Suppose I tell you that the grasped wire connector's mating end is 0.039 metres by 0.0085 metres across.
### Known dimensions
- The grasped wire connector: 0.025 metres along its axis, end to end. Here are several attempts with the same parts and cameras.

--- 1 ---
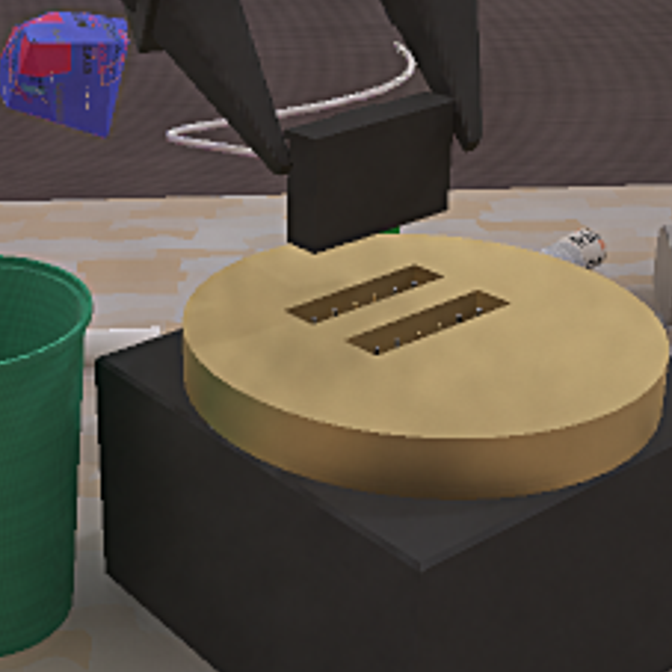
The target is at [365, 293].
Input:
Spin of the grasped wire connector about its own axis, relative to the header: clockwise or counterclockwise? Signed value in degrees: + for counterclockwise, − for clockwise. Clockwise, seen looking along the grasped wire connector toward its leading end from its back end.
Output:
0

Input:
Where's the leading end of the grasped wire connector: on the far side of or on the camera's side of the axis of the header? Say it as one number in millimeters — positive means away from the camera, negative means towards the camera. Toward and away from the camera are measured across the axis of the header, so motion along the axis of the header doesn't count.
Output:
0.1

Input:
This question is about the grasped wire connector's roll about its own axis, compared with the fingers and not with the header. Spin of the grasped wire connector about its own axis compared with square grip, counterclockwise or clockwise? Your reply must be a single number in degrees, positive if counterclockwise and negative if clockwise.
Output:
20

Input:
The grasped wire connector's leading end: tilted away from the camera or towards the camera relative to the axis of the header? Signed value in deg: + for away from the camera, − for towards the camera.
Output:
0
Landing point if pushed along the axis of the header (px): [366, 293]

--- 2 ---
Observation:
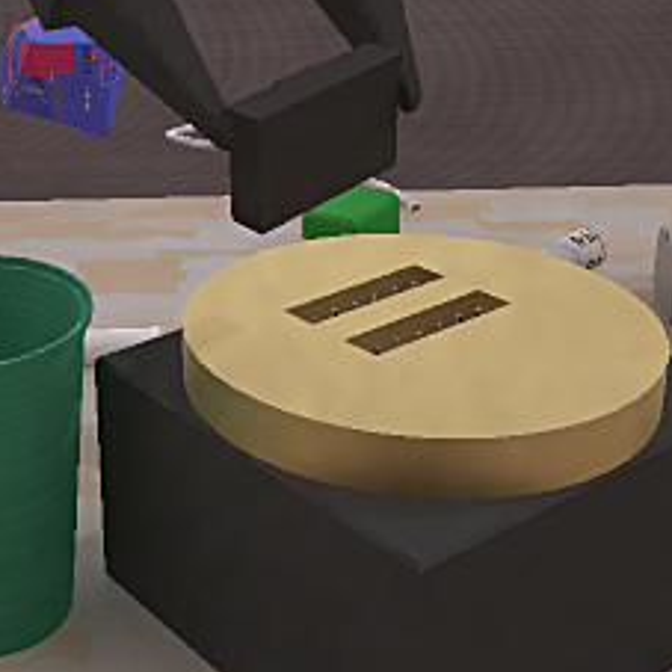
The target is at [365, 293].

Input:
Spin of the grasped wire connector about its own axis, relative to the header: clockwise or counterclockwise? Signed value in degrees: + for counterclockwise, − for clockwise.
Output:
5

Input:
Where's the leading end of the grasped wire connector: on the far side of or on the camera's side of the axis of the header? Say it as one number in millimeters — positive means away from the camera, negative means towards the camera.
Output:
-14.6

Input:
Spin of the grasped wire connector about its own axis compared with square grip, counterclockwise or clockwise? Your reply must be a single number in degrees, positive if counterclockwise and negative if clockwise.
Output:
13

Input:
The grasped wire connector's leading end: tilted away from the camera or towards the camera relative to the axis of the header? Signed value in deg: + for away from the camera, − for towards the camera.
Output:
9
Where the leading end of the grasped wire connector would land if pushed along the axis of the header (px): [313, 319]

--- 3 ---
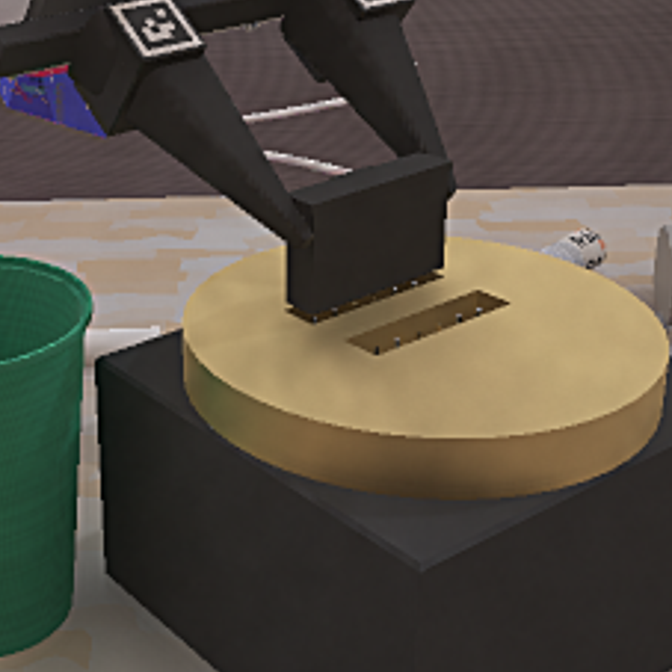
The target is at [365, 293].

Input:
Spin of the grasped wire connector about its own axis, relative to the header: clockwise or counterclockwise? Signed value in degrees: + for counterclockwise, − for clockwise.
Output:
0

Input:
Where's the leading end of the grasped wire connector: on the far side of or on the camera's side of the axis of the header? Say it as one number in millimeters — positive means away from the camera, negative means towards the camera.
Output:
-0.1

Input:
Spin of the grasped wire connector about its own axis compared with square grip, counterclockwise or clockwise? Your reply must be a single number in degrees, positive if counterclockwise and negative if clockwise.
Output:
0

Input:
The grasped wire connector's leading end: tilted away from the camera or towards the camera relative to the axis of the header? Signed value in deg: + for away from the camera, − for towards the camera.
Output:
0
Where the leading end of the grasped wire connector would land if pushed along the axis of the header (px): [365, 293]

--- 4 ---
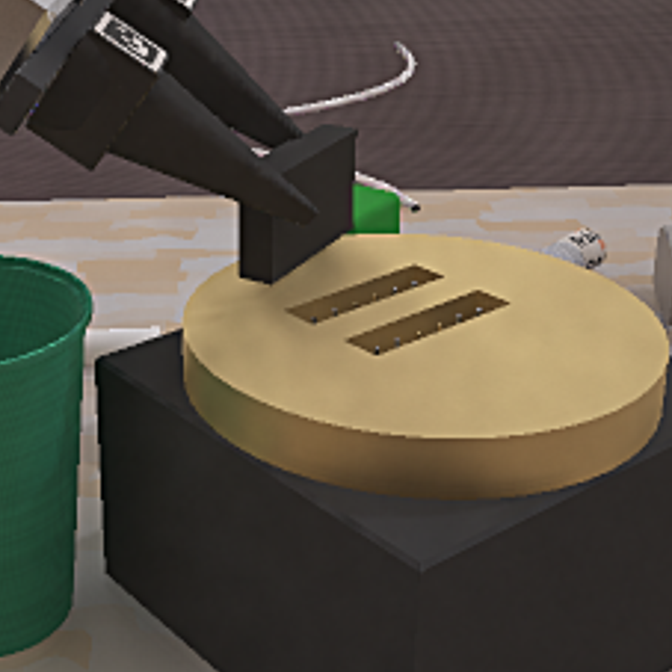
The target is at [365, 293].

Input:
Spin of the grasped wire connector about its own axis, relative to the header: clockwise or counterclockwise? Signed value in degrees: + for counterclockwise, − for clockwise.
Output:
19

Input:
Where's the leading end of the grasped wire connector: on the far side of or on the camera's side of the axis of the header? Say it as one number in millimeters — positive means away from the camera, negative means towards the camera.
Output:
16.3

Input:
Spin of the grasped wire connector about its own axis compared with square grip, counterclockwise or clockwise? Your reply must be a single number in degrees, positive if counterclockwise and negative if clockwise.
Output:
-26

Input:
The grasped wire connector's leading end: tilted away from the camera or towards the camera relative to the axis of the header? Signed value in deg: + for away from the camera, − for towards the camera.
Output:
0
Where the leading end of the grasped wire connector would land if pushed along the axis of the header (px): [297, 262]

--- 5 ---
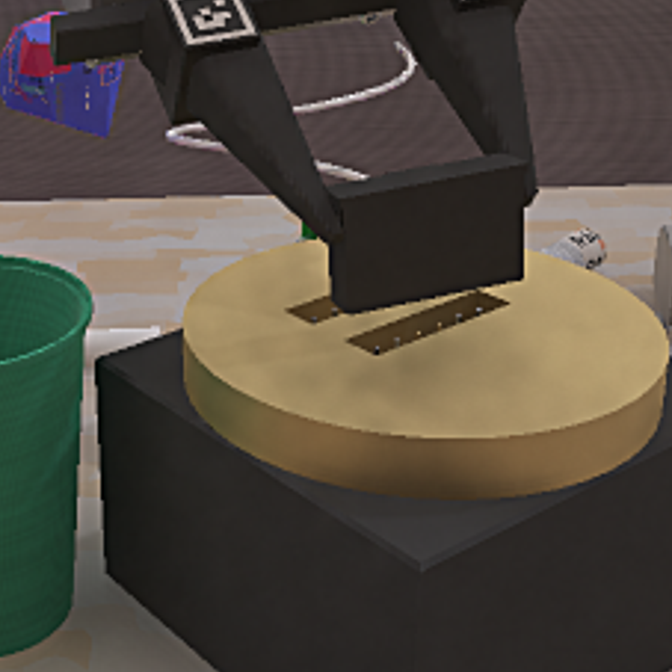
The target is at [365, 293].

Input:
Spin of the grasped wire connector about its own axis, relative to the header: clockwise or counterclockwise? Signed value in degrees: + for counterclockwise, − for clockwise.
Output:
-19

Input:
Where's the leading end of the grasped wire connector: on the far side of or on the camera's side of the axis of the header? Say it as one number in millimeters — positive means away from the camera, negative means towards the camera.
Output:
-12.6

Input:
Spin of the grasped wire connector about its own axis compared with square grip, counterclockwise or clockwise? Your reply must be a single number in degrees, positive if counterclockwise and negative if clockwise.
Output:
0

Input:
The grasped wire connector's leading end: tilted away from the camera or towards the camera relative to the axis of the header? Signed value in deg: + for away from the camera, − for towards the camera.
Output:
-1
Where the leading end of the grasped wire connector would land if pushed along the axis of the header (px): [425, 321]

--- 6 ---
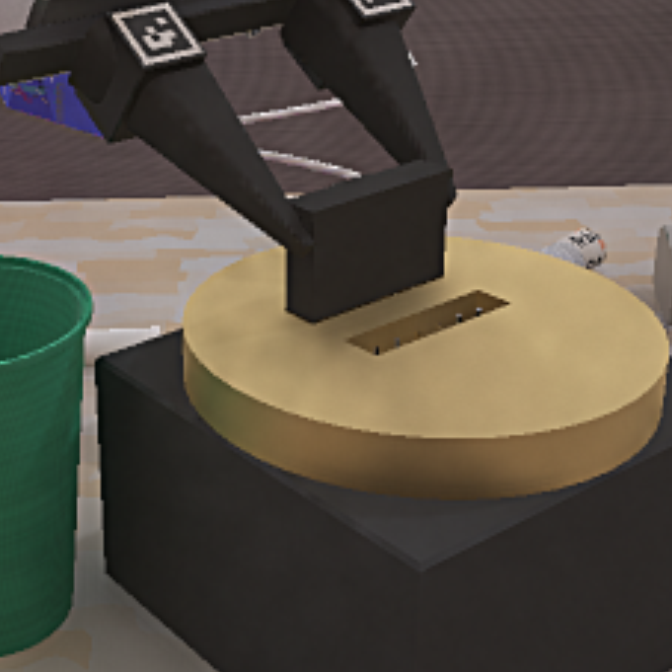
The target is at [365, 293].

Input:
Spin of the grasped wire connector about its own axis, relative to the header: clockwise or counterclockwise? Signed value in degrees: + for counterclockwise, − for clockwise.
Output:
0

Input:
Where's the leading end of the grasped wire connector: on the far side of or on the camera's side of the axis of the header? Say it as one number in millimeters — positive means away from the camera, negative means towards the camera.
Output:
0.0

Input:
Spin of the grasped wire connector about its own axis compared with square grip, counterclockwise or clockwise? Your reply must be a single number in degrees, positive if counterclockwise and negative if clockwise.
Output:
0

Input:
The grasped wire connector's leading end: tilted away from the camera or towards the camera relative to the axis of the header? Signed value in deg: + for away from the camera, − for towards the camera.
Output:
0
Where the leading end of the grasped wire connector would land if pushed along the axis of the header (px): [365, 293]

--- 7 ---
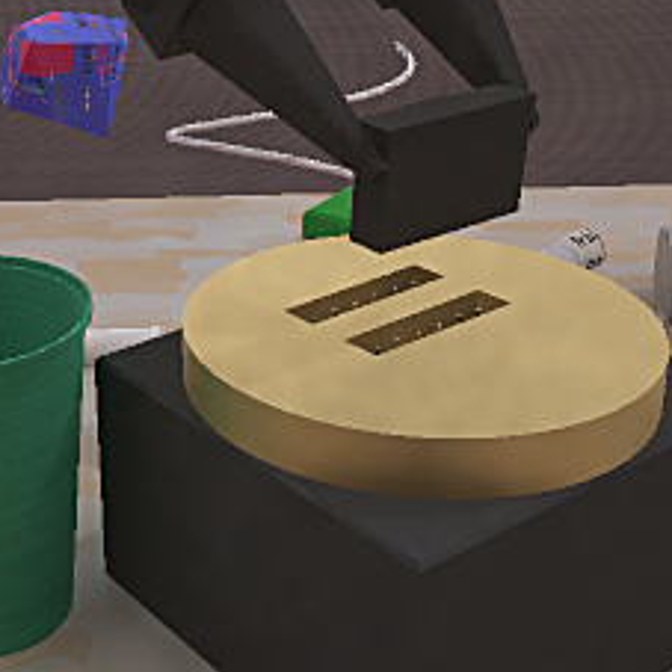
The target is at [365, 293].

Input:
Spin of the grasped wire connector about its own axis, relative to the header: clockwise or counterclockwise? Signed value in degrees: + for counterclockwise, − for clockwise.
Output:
0

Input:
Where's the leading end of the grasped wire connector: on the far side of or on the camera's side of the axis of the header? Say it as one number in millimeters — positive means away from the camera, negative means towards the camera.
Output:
-13.9

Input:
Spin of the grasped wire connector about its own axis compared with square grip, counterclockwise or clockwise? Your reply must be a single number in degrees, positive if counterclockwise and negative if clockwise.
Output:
0

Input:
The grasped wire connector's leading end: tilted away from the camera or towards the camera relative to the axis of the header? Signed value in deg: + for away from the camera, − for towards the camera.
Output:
1
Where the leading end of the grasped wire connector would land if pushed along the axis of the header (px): [430, 324]
